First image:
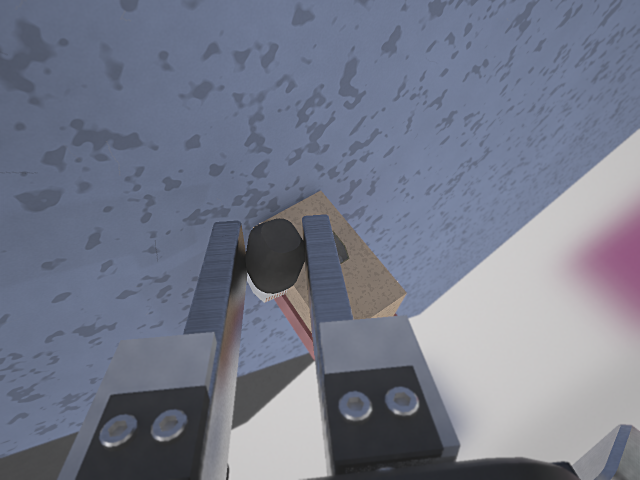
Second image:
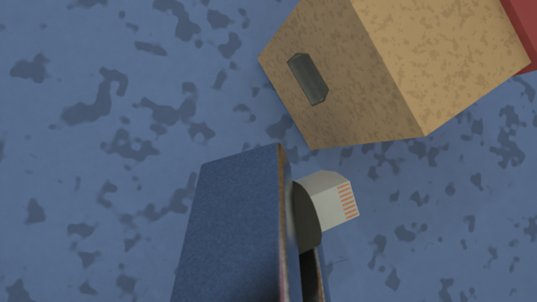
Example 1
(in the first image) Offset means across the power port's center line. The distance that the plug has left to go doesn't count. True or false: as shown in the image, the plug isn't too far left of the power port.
False

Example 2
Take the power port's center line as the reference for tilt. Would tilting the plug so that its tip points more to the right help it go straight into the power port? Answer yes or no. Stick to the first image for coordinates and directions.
yes

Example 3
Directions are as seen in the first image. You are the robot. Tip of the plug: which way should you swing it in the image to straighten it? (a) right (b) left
a

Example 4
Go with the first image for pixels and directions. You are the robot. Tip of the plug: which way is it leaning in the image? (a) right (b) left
b

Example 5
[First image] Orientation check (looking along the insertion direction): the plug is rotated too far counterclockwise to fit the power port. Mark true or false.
False

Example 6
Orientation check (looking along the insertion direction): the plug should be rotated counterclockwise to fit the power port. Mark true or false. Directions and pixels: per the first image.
True

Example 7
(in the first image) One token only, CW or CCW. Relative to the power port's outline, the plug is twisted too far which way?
CW

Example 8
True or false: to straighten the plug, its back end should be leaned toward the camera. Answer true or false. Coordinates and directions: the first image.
true

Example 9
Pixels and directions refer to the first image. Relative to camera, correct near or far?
Far

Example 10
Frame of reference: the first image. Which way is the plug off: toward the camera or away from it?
Toward the camera, 17.4 mm.

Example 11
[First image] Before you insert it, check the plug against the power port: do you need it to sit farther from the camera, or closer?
Farther
